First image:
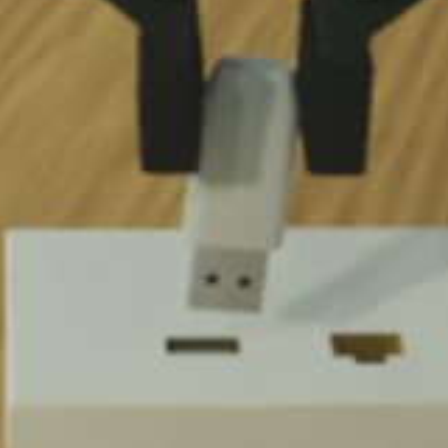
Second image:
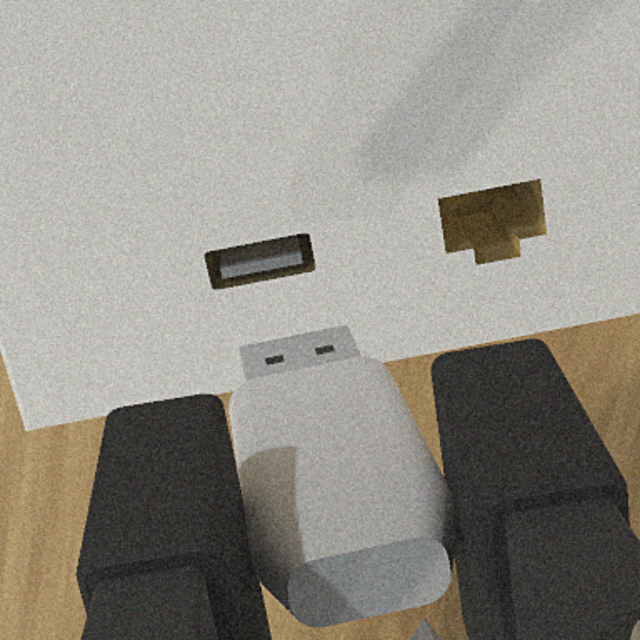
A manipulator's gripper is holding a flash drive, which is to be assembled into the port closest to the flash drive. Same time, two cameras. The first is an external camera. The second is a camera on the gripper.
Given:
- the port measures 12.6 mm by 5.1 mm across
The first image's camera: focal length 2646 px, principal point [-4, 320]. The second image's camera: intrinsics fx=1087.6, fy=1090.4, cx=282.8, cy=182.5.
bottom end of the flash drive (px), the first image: [223, 306]
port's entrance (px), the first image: [202, 345]
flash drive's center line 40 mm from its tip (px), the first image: [253, 78]
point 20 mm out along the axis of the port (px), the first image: [207, 243]
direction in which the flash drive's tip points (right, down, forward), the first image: [-0.08, 0.89, 0.45]
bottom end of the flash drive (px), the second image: [296, 353]
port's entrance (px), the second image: [260, 261]
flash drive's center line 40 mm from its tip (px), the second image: [363, 563]
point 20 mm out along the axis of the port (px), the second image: [266, 343]
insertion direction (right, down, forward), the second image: [-0.05, -0.34, 0.94]
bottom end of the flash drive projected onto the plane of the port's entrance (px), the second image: [290, 305]
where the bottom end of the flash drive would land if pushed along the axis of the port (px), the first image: [220, 366]
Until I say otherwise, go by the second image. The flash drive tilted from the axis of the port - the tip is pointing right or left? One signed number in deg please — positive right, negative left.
-4
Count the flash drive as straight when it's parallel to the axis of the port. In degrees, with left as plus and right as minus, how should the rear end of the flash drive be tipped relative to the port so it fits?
+4°
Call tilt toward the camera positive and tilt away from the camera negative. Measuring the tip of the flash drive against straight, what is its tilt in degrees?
-6°
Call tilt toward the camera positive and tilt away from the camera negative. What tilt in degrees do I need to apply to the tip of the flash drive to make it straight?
+6°
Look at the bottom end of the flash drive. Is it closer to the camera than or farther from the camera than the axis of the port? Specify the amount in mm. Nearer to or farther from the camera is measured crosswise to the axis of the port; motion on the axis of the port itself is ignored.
farther, 6.0 mm
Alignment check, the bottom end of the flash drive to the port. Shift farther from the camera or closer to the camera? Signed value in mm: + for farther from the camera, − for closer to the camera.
-6.0
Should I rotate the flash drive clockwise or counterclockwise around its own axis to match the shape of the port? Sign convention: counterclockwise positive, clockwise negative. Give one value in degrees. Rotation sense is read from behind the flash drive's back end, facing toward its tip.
2
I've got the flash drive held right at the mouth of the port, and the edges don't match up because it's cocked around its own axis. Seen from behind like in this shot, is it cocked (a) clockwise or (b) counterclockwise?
a
